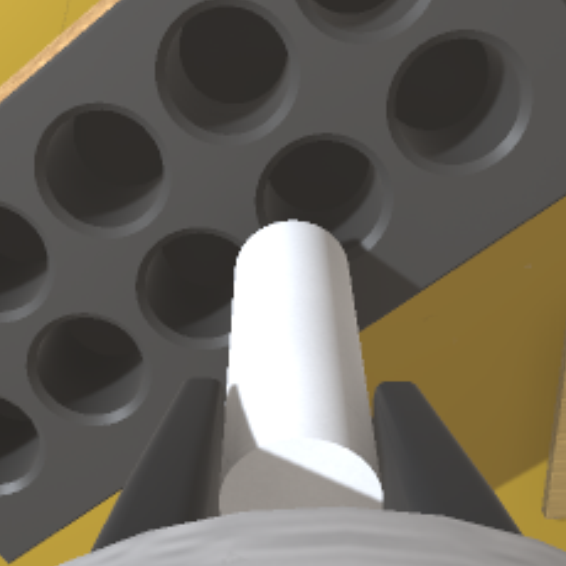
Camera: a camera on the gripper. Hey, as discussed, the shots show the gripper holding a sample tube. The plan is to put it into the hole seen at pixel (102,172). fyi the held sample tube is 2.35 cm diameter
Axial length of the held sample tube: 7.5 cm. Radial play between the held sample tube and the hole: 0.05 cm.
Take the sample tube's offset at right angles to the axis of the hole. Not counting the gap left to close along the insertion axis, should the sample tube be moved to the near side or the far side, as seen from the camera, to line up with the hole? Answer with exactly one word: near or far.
near

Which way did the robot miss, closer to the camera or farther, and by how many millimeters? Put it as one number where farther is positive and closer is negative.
+10 mm

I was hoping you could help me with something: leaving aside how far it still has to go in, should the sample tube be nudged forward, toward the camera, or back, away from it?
forward

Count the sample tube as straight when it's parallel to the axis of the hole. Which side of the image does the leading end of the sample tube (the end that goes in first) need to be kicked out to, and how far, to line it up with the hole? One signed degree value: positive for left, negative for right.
-2°

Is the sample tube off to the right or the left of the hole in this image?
The right

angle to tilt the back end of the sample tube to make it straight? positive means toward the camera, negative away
+6°

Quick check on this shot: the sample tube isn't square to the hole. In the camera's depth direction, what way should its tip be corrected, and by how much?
Away from the camera, 6°

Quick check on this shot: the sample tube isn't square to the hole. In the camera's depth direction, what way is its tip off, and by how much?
Toward the camera, 6°
